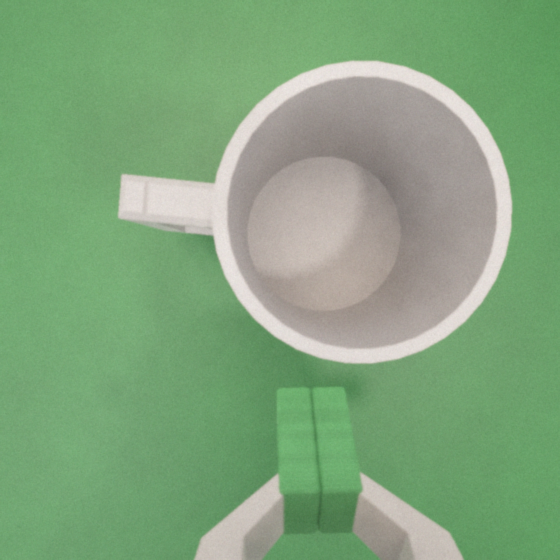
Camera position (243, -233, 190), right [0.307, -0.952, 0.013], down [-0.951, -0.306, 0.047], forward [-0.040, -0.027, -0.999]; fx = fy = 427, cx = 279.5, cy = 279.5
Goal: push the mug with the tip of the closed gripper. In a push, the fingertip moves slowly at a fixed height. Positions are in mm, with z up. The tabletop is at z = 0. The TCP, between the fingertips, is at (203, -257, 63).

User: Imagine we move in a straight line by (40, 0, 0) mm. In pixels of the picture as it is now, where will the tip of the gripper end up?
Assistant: (351, 283)

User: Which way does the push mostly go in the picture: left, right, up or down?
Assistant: up

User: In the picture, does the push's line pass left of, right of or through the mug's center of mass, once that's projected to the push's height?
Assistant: Right of it

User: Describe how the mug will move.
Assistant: It slides, and turns counterclockwise by about 15° (seen from above).
